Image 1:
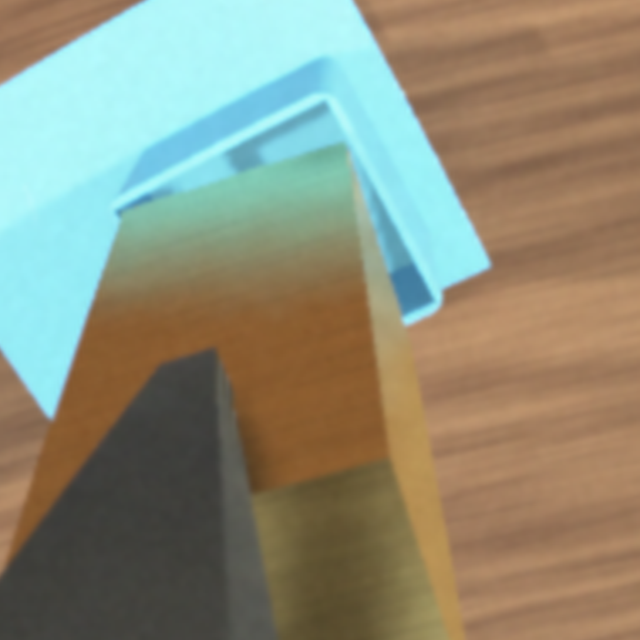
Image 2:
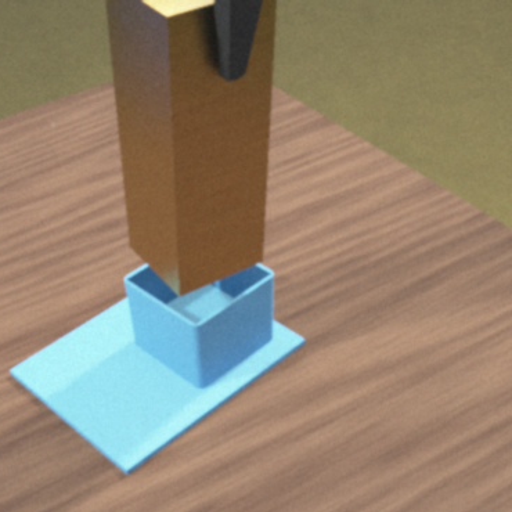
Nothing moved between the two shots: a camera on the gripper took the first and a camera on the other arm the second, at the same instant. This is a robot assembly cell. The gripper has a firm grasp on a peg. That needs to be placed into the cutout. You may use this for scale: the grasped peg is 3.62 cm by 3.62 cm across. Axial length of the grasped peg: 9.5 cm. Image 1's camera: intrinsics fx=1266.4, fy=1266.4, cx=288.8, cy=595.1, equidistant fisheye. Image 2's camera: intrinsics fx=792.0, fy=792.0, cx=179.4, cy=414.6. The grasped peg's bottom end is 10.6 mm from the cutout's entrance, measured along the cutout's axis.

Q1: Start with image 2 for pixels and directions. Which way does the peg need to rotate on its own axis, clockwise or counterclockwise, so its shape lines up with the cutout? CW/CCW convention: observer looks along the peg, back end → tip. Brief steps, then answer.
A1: Across its tip, its midline runs from x=153, y=270 to x=235, y=237
Matched to the cutout, that would run from x=159, y=275 to x=229, y=234
So it's rolled about 10° clockwise
=> Counterclockwise
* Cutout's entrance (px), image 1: x=276, y=254
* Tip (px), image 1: x=270, y=277
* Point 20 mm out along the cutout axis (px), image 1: x=269, y=298
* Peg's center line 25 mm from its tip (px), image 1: x=267, y=344
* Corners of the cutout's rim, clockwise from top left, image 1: x=112, y=209, x=326, y=97, x=437, y=302, x=232, y=398
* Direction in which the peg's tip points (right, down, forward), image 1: [0.00, -0.60, 0.80]
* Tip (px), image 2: x=195, y=254
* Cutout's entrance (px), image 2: x=198, y=276
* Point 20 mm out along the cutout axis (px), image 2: x=194, y=232
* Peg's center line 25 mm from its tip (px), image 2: x=193, y=195
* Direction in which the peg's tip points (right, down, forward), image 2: [0.03, 0.67, 0.74]
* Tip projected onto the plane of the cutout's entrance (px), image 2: x=197, y=276
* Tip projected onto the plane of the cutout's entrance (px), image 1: x=273, y=254
